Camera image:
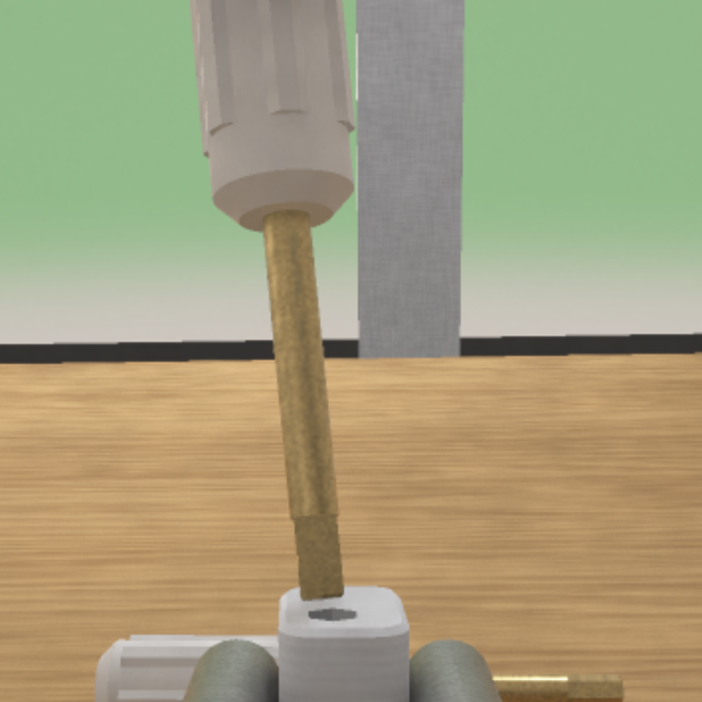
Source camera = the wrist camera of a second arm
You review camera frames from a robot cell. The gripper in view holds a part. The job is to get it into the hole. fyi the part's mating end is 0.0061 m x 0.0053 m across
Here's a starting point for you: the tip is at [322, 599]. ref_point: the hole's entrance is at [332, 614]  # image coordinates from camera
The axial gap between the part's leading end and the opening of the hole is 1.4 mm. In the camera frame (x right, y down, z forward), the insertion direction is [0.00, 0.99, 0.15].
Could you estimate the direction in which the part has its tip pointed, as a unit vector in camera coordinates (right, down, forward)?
[0.10, 0.99, -0.12]

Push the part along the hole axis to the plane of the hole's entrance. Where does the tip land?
[322, 610]

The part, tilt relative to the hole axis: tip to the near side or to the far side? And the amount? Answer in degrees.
16° to the near side

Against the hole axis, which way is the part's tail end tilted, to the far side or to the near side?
Far side

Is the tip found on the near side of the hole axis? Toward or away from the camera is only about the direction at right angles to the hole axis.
No

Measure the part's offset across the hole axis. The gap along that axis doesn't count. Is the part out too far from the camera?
Yes

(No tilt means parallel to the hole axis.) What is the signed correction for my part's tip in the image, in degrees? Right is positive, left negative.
-5°

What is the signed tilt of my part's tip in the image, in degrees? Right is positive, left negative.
5°
